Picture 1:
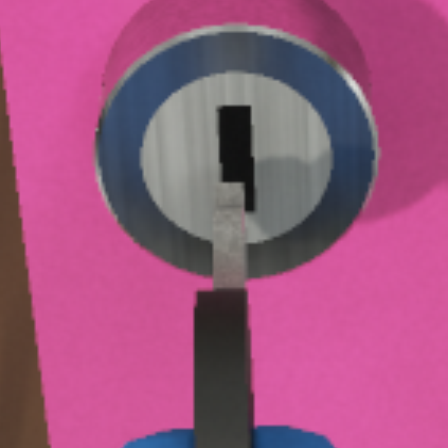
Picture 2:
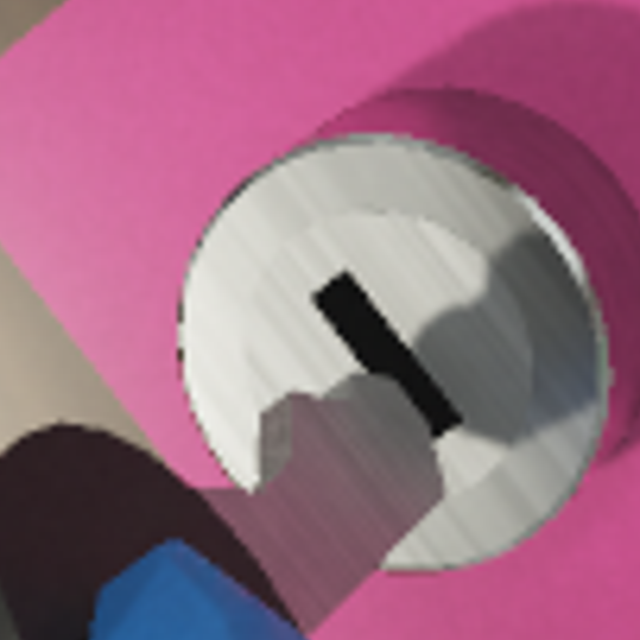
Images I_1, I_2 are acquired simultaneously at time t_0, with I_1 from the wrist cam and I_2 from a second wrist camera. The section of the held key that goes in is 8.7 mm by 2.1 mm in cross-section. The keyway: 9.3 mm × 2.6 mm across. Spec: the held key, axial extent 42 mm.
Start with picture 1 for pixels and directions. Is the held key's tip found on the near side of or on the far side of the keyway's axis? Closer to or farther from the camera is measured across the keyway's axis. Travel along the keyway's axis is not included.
far side
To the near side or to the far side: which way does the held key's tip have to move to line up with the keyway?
near side
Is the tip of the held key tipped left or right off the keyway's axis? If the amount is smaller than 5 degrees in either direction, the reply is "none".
none
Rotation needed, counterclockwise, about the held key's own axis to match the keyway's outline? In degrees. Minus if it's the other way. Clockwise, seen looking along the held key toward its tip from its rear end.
0
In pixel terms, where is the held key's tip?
(230, 197)
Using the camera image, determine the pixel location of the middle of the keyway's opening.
(236, 160)
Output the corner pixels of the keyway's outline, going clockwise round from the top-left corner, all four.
(216, 106), (250, 104), (256, 212), (223, 214)
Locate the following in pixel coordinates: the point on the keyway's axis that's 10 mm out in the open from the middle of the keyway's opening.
(236, 223)
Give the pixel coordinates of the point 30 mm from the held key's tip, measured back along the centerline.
(228, 422)
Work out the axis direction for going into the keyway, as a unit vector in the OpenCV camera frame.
[-0.02, -0.53, 0.85]
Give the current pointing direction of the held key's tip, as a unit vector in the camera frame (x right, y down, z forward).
[-0.02, -0.53, 0.85]
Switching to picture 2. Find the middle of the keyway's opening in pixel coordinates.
(386, 358)
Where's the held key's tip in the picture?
(394, 412)
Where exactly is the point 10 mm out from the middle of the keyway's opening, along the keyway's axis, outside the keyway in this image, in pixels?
(317, 418)
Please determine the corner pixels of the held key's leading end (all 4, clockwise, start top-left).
(362, 402), (394, 379), (427, 423), (395, 446)
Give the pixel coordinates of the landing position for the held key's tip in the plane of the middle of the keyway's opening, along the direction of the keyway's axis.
(406, 402)
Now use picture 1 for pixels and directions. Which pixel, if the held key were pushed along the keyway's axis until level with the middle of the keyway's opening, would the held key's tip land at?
(230, 186)
